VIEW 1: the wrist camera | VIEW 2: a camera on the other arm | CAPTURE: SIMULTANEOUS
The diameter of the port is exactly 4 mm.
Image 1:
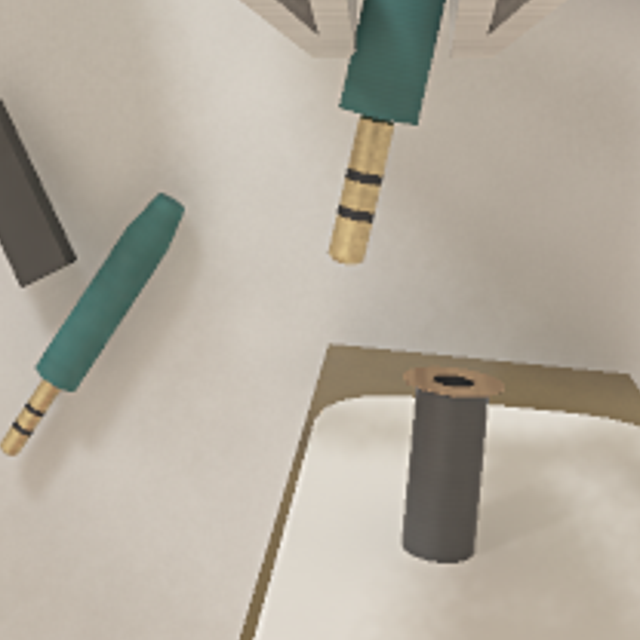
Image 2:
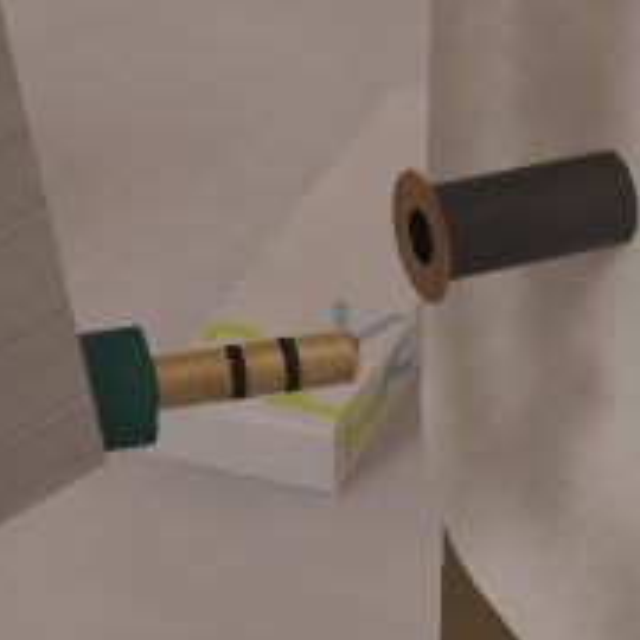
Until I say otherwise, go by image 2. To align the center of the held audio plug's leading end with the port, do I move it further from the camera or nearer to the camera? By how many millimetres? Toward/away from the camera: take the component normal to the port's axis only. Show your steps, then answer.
Image 2: tip at (356,355), port at (421,236)
Image 1: tip at (344,261), port at (453,381)
Let g be the gap along the axis, d the offset away from image 2's camera, and s the offset downward in image 2
s ≈ 6.8 mm
In image 2 it looks 5.7 mm out along the axis: 0.93 g + 0.37 d - 0.01 s = 5.7
In image 1 it looks -11.1 mm across the axis (right is positive): 0.81 d - 0.59 s = -11.1
Solving: g = 9.7 mm, d = -8.8 mm
Final answer: further, 8.8 mm
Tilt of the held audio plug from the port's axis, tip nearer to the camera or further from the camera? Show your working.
If it were straight, the held audio plug would be seen about 70° from end-on
It's seen about 76° from end-on
Its tail end leans 76 - 70 = 6° further from the camera, so its tip points nearer to the camera
Final answer: nearer
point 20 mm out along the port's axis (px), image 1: (473,165)
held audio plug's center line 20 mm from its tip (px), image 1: (392,54)
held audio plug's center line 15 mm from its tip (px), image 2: (129,387)
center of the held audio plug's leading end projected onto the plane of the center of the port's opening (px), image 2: (491,325)
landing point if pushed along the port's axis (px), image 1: (334,366)
